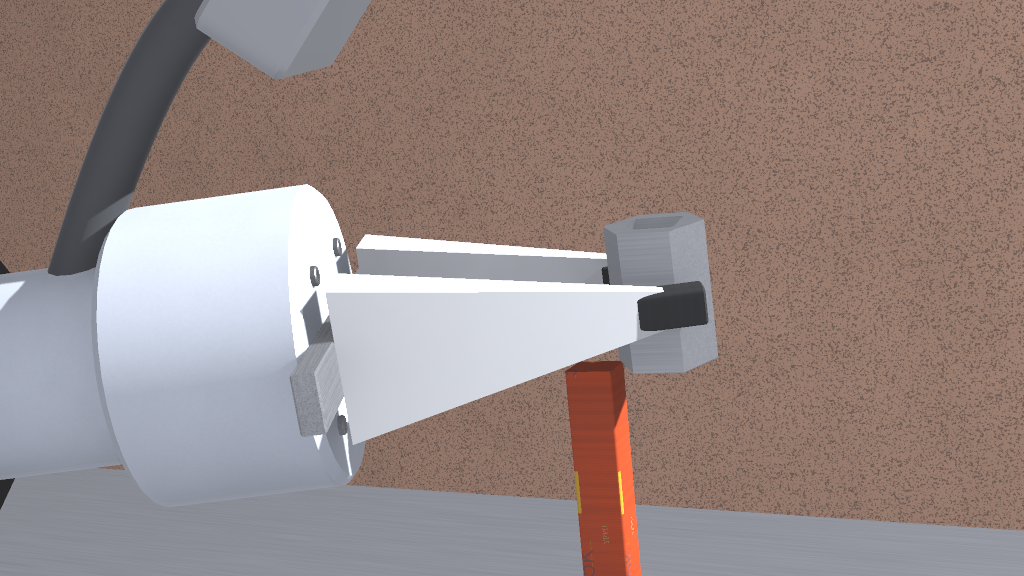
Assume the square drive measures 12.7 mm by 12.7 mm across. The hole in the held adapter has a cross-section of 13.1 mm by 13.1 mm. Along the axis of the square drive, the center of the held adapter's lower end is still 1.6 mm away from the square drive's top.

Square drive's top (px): (594, 366)
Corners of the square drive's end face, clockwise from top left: (564, 372), (579, 361), (624, 360), (610, 371)
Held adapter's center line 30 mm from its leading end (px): (655, 246)
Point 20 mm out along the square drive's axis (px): (587, 292)
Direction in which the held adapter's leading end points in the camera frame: [0.14, 0.96, 0.23]
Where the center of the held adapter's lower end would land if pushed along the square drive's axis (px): (668, 365)
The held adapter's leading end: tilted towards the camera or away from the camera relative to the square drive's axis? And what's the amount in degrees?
Away, 6 degrees
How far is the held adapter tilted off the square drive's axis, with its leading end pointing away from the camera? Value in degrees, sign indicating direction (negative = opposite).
6
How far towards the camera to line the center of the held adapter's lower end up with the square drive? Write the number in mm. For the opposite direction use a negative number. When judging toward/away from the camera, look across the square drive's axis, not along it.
-6
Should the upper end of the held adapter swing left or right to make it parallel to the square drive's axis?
Right
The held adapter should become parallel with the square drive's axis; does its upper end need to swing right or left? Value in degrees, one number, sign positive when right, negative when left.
2
